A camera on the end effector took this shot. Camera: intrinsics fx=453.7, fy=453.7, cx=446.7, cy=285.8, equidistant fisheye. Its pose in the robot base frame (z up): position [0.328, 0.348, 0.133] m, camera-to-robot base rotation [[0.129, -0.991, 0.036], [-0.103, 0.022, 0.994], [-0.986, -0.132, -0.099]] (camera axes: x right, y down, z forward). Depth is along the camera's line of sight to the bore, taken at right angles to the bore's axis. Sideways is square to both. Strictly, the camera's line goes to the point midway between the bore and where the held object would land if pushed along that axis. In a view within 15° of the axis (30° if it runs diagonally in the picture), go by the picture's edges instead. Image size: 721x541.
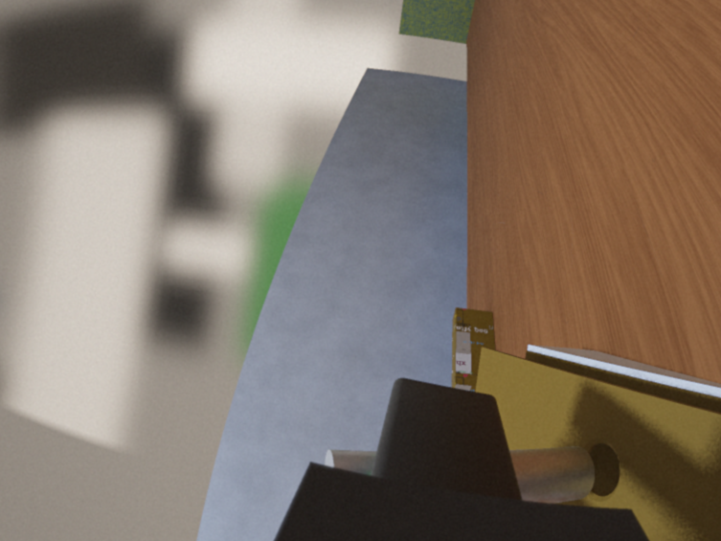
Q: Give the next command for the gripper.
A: It's lined up and straight, so guide it straight in.
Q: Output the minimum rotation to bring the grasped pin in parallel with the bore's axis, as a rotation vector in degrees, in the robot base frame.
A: [0, 0, 0]
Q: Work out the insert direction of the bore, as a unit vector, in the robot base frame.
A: [0.00, 0.28, -0.96]
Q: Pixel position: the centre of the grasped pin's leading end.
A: (576, 472)
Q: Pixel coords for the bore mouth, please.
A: (598, 470)
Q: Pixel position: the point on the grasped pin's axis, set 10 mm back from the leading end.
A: (543, 476)
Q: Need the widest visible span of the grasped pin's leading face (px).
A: 53
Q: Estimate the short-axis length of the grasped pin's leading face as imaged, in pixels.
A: 34
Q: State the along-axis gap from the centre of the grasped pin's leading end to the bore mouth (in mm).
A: 7
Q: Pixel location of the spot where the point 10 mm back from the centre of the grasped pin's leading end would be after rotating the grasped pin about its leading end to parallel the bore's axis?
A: (543, 476)
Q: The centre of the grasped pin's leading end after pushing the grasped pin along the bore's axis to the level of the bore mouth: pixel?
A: (598, 470)
